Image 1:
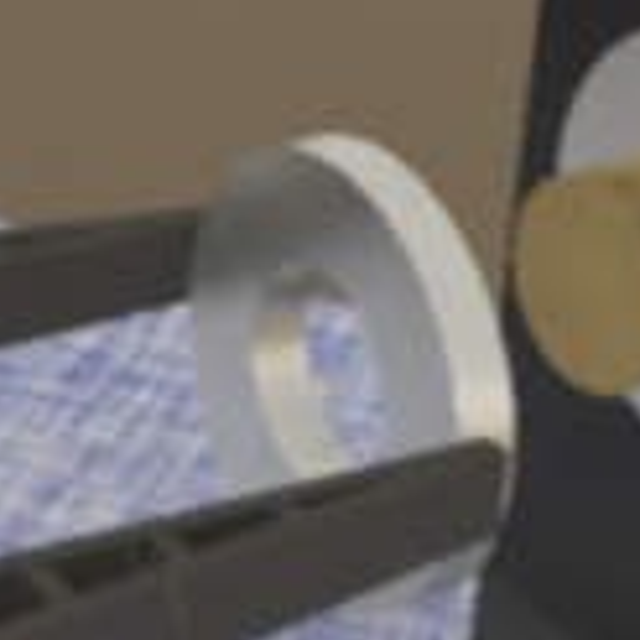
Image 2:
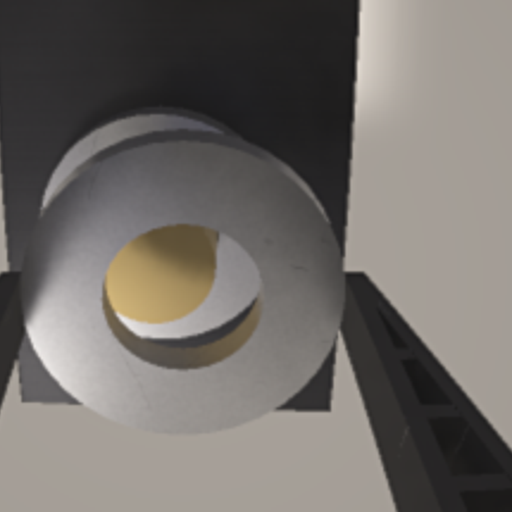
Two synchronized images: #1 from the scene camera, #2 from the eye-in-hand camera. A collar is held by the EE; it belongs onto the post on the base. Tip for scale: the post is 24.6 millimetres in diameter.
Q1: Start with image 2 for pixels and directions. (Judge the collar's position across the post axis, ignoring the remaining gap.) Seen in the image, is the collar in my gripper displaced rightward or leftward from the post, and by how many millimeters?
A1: Rightward, 5.8 mm
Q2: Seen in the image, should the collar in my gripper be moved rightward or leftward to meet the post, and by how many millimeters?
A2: Leftward, 5.8 mm
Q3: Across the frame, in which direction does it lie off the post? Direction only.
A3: right
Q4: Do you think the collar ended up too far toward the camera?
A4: Yes
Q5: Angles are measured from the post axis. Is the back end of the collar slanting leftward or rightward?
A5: It slants rightward.
